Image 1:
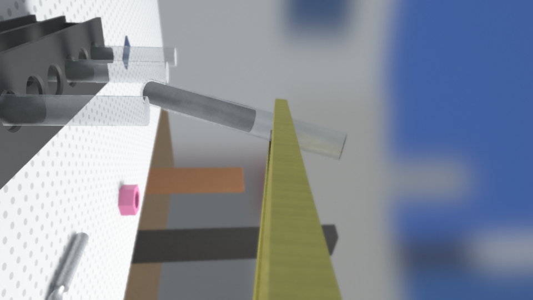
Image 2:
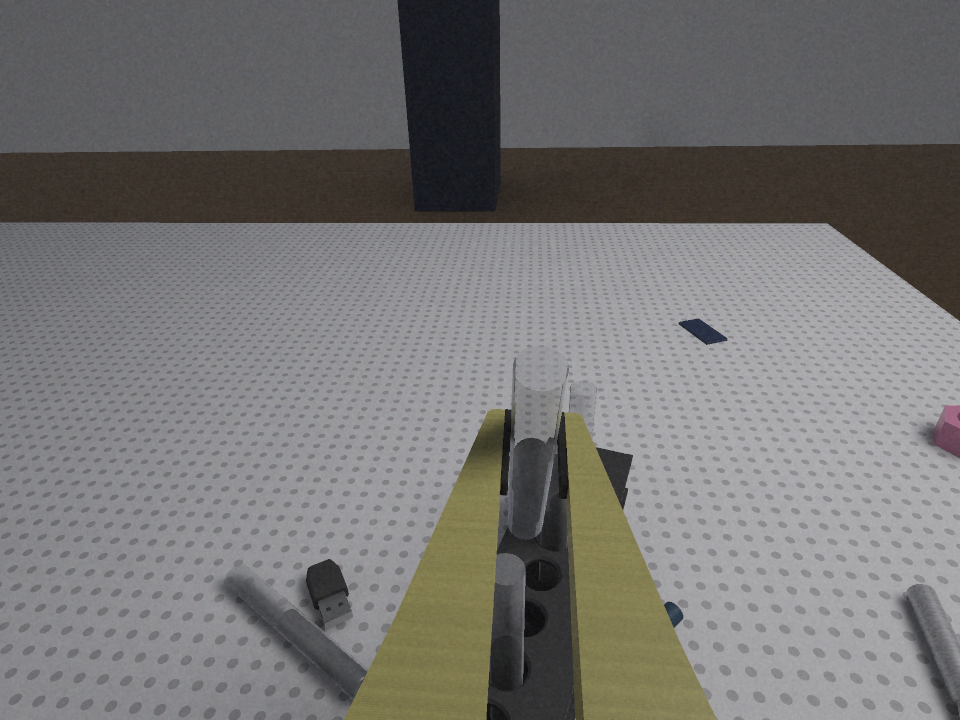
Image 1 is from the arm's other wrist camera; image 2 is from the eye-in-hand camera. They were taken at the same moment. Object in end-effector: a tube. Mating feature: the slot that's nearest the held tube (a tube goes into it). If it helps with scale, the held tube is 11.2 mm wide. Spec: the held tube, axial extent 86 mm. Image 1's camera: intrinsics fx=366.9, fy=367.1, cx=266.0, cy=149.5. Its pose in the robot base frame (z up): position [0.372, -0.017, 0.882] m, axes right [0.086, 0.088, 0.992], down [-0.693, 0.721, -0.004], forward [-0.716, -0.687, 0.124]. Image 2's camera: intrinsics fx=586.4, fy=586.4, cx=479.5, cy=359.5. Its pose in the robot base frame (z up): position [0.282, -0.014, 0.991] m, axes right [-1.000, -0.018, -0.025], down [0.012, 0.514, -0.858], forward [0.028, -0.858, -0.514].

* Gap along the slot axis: 43.1 mm
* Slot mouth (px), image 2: (524, 616)

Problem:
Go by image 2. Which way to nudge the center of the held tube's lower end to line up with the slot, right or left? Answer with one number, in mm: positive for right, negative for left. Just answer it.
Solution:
0.5
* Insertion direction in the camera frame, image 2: [0.02, 0.86, 0.51]
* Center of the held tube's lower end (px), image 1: (146, 91)
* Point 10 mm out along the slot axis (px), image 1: (62, 94)
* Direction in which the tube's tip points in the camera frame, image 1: [-0.95, -0.28, 0.15]
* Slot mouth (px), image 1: (36, 93)
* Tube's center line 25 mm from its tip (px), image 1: (200, 106)
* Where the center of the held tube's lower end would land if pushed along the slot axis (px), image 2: (523, 610)

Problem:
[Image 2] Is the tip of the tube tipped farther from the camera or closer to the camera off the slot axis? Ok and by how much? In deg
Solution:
23° farther

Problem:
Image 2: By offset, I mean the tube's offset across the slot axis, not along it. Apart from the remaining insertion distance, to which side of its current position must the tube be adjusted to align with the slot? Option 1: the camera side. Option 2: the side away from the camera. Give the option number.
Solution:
1

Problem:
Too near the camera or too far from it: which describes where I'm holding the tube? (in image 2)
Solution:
Too far from it.
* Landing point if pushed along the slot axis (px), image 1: (38, 89)
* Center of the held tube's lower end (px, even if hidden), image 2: (525, 523)
